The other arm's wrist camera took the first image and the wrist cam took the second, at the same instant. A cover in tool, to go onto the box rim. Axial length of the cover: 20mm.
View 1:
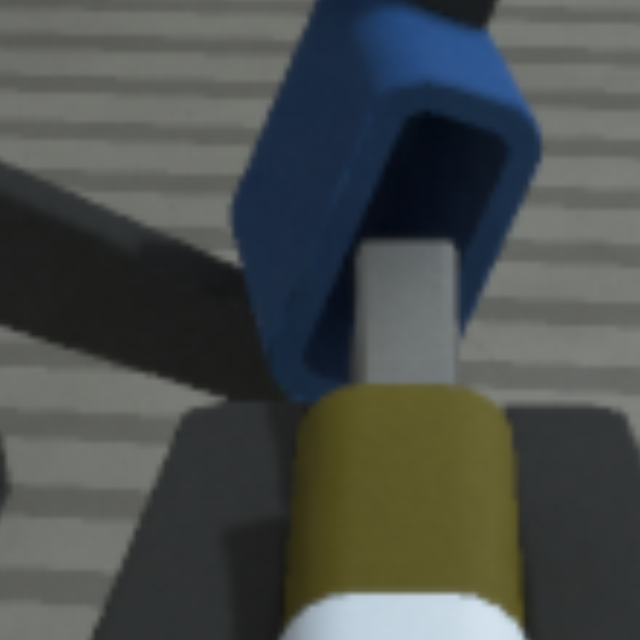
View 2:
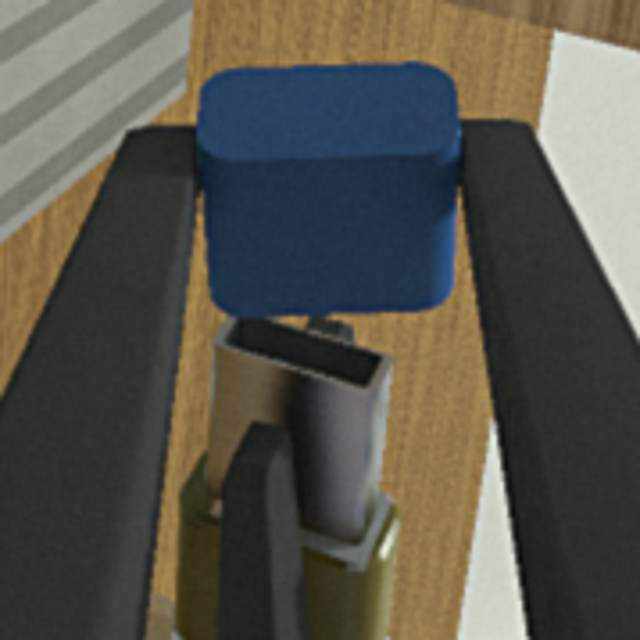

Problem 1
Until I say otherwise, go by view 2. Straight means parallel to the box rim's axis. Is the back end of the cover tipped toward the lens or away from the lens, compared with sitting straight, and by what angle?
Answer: Toward the lens, 9°

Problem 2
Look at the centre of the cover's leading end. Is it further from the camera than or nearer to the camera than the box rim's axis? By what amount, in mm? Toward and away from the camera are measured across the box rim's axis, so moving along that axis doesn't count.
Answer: nearer, 0.6 mm

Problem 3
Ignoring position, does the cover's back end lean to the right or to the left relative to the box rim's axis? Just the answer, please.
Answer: left

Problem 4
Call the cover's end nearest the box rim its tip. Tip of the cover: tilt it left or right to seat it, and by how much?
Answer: Left by 4°

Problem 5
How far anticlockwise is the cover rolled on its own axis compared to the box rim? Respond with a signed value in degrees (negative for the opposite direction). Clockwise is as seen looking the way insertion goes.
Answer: 22

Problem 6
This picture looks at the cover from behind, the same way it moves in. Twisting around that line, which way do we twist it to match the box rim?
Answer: Clockwise.

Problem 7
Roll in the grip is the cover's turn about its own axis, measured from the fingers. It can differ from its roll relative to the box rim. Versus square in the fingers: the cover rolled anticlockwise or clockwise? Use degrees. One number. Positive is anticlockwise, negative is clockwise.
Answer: 1
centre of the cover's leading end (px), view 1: (405, 255)
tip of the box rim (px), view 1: (405, 373)
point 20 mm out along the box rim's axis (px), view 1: (406, 212)
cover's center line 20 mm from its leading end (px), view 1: (353, 120)
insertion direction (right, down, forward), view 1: [0.02, 0.36, -0.93]
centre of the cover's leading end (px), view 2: (330, 269)
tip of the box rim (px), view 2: (303, 349)
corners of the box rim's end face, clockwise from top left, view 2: (232, 306), (395, 356), (376, 395), (210, 343)
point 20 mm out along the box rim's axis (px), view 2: (317, 177)
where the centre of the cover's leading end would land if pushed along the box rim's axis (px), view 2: (323, 356)
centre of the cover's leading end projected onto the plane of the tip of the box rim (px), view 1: (404, 341)
